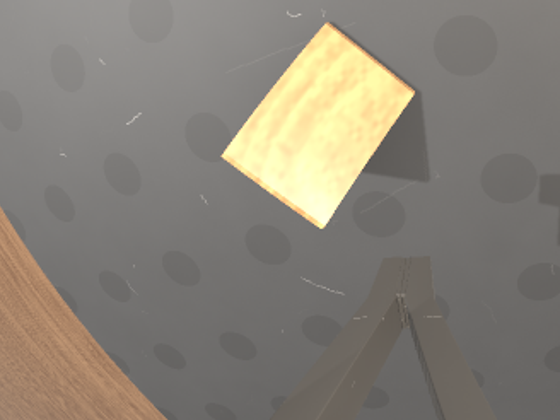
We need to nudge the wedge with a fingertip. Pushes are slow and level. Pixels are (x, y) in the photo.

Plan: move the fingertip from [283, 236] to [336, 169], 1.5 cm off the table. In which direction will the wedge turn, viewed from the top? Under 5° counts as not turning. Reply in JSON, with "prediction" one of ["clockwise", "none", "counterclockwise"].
{"prediction": "counterclockwise"}
